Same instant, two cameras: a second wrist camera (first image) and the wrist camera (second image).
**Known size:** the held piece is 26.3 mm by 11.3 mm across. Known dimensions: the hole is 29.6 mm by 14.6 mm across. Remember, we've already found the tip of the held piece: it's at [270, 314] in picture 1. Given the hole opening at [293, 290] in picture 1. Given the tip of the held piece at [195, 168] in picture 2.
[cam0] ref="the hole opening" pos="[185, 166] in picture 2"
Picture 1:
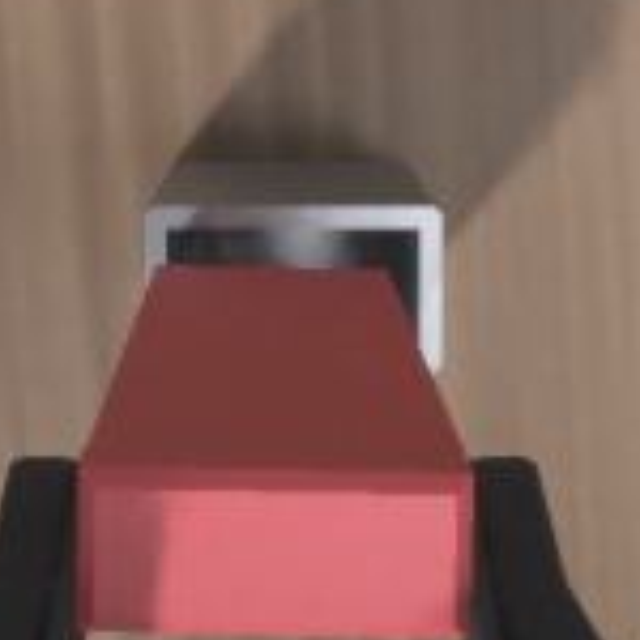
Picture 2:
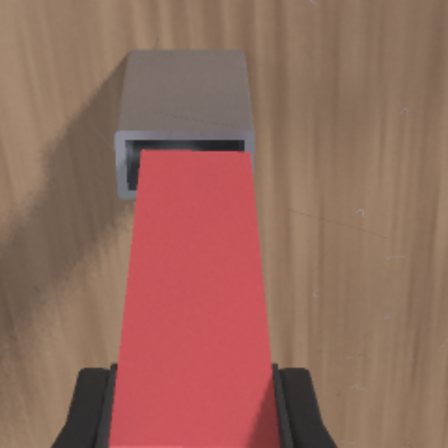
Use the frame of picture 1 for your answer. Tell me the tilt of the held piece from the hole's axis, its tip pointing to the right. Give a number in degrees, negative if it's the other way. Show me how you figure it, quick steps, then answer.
Tip at [270, 314]
50 mm back along its center line: [272, 410]
If it were straight, that would be at [270, 416]
The difference has a component of 2.4 px to the right
At about 11.21 px/mm, that's 2.4 / 11.21 = 0.2 mm
Its back end leans asin(0.2 / 50) = 0° that way
Final answer: 0

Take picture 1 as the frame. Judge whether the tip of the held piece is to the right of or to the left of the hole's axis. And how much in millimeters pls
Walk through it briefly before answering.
Tip at [270, 314], hole at [293, 290]
Gap along the axis ≈ 4.6 mm
Pushed straight in, it lands at [270, 307]
Its miss has a component of 22.6 px to the left
Scale that way ≈ 8.53 px/mm
Offset = 22.6 / 8.53 = 2.6 mm
Final answer: left, 2.6 mm

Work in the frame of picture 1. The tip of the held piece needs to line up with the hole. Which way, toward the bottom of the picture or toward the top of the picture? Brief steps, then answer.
Tip at [270, 314], hole at [293, 290]
Gap along the axis ≈ 4.6 mm
Pushed straight in, it lands at [270, 307]
Its miss has a component of 16.4 px toward the bottom of the picture
Scale that way ≈ 8.42 px/mm
Offset = 16.4 / 8.42 = 1.9 mm
Final answer: up

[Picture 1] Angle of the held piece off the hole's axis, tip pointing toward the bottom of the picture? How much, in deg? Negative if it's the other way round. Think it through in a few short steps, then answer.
Tip at [270, 314]
50 mm back along its center line: [272, 410]
If it were straight, that would be at [270, 416]
The difference has a component of 6.3 px toward the top of the picture
At about 11.0 px/mm, that's 6.3 / 11.0 = 0.6 mm
Its back end leans asin(0.6 / 50) = 1° that way, so its tip points toward the bottom of the picture
Final answer: 1
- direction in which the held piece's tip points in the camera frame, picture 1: [0.00, -0.09, 1.00]
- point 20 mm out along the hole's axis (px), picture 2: [184, 208]
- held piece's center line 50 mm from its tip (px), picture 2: [194, 297]
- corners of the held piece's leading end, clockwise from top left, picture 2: [146, 151], [244, 153], [242, 184], [147, 182]
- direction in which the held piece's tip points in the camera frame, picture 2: [0.00, -0.58, 0.81]
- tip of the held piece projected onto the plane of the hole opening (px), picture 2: [195, 159]

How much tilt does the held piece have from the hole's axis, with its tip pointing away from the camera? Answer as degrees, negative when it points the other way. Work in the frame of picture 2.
-1

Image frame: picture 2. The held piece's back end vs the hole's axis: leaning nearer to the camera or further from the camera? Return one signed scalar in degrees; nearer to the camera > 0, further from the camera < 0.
-1

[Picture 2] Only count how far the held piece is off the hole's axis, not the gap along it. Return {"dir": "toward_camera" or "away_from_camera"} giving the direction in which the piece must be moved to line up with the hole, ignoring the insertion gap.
{"dir": "away_from_camera"}

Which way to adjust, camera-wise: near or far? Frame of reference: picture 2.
Far.
